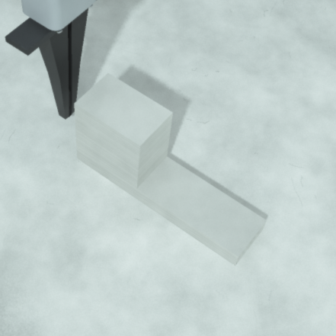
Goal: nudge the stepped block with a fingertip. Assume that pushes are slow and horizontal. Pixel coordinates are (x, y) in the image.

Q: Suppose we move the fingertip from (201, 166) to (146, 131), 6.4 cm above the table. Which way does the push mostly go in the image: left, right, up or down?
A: left

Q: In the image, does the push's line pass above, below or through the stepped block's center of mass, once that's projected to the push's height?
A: Through it

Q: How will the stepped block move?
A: It slides along with almost no turn.
